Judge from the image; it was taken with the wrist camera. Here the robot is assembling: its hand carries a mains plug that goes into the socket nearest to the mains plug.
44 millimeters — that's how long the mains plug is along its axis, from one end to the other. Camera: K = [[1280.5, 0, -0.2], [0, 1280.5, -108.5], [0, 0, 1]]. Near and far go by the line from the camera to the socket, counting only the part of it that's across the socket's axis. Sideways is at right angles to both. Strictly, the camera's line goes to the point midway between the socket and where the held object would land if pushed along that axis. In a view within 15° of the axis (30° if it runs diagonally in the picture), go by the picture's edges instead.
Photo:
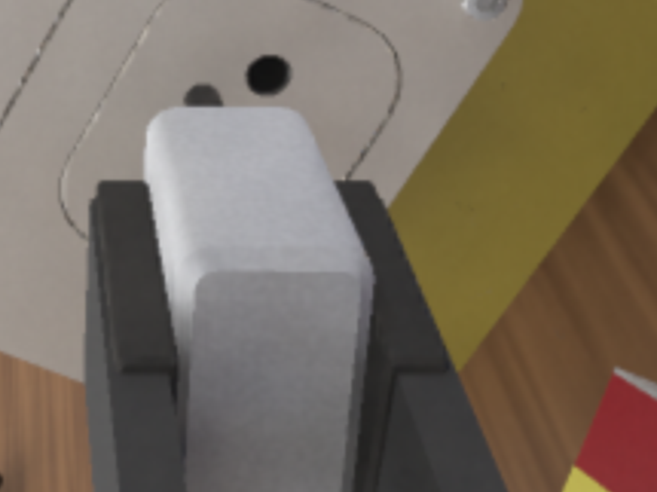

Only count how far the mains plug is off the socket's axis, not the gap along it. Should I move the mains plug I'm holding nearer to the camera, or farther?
I should move it nearer.
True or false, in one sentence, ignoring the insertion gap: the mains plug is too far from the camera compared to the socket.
True, it is too far from the camera.
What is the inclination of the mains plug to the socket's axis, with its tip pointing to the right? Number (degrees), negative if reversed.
2
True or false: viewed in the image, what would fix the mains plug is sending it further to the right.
True
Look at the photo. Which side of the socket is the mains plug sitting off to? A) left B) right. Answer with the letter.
A
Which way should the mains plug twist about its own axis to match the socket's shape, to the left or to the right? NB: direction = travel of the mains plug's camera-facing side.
right
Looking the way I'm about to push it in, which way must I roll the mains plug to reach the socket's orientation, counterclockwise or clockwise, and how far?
Clockwise, 27°.
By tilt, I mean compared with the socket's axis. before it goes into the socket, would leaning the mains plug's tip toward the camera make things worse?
no
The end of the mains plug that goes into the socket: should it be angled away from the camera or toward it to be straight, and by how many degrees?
Toward the camera, 3°
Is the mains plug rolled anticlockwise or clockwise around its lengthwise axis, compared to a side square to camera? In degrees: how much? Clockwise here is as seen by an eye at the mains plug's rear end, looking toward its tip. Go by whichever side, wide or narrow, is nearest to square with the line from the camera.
clockwise, 15 deg
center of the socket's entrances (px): [228, 138]
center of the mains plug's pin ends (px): [198, 170]
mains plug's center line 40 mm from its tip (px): [258, 399]
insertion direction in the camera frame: [-0.04, -0.34, 0.94]
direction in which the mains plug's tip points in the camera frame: [0.01, -0.31, 0.95]
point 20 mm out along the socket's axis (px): [267, 236]
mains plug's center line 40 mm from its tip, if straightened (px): [280, 410]
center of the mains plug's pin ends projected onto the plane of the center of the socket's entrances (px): [193, 157]
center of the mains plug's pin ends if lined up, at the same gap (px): [233, 151]
